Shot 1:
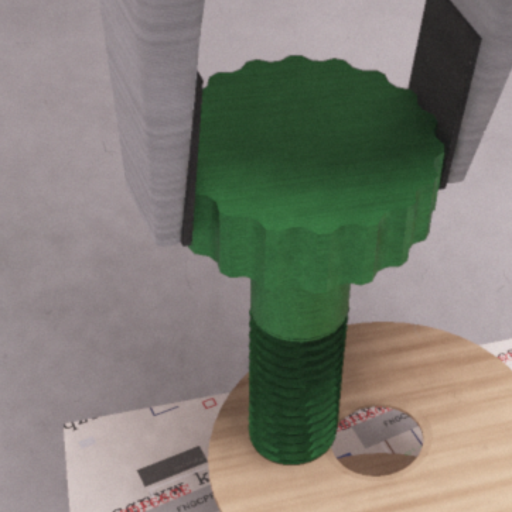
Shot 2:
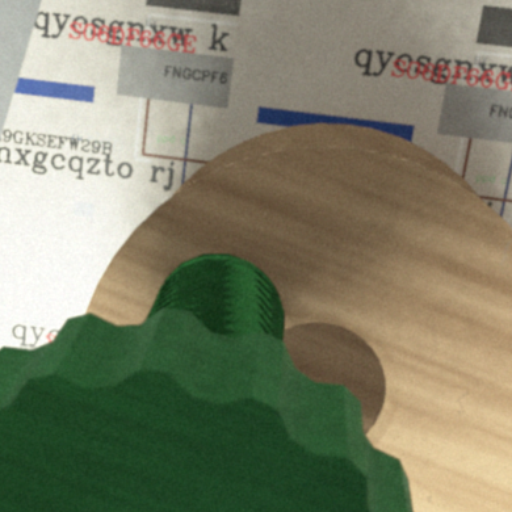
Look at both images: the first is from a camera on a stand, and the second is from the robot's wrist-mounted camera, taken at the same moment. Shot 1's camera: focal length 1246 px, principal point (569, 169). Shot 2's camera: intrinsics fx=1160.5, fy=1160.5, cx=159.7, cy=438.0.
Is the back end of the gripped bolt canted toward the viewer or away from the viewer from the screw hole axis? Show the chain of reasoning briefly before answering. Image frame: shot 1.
Tip at (293, 430)
50 mm back along its center line: (301, 279)
If it were straight, that would be at (286, 266)
The difference has a component of 12.3 px toward the viewer
At about 3.47 px/mm, that's 12.3 / 3.47 = 3.5 mm
Its back end leans asin(3.5 / 50) = 4° that way, so its tip points away from the viewer
So: toward
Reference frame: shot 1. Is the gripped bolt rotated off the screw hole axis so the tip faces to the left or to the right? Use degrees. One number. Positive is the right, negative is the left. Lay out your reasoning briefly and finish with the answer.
Tip at (293, 430)
50 mm back along its center line: (301, 279)
If it were straight, that would be at (286, 266)
The difference has a component of 14.6 px to the right
At about 5.18 px/mm, that's 14.6 / 5.18 = 2.8 mm
Its back end leans asin(2.8 / 50) = 3° that way, so its tip points to the left
So: -3
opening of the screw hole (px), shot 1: (377, 436)
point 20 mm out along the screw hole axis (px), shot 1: (378, 375)
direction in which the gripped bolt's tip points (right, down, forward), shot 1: [-0.18, 0.74, 0.65]
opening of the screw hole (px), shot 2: (316, 391)
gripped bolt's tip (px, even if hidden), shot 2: (218, 316)
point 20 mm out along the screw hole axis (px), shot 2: (314, 432)
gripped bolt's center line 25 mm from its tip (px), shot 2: (203, 375)
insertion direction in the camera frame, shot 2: [0.14, -0.32, 0.94]
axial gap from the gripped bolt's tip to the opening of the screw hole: 1.0 mm
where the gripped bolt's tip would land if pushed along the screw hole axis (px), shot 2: (219, 314)
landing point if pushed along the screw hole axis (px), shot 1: (293, 433)
